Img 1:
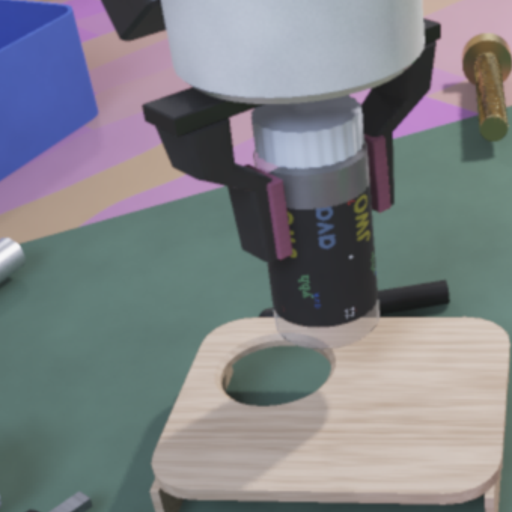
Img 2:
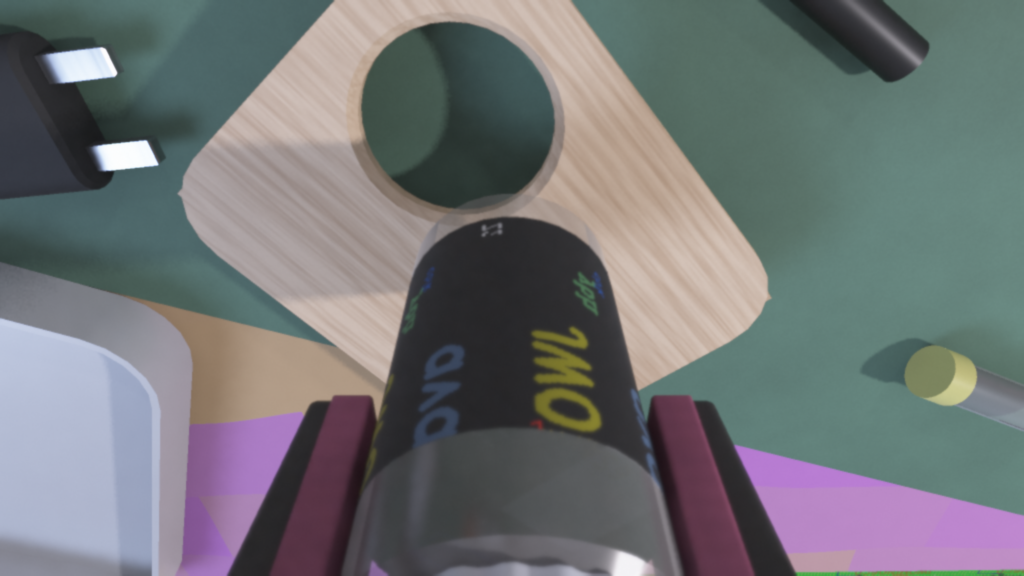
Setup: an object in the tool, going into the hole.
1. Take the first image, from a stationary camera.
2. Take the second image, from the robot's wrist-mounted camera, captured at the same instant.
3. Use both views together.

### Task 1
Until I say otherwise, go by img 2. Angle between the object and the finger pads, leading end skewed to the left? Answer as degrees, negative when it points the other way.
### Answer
0.3

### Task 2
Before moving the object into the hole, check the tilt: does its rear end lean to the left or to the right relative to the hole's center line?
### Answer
right

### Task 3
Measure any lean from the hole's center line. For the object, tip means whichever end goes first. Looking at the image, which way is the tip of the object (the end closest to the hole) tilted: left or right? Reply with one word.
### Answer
left

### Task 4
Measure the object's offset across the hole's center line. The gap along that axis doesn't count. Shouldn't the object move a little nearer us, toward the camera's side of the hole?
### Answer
Yes

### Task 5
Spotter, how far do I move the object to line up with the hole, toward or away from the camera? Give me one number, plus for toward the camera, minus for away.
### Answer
+18.3 mm

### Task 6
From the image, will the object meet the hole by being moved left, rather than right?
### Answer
Yes
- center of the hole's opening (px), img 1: (275, 368)
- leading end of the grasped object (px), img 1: (328, 323)
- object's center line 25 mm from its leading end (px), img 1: (321, 264)
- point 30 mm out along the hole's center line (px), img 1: (263, 302)
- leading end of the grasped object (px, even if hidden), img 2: (510, 274)
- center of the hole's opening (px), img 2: (455, 130)
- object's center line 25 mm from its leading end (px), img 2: (511, 359)
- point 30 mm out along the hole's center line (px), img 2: (435, 192)
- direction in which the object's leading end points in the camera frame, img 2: [-0.01, -0.58, 0.82]
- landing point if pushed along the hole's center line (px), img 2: (514, 218)
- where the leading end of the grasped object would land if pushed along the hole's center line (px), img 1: (335, 375)

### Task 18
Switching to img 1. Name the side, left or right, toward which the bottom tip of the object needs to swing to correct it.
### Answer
right

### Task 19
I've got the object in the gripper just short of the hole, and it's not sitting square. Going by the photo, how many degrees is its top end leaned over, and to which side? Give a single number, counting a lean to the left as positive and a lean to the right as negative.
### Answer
-2.1°
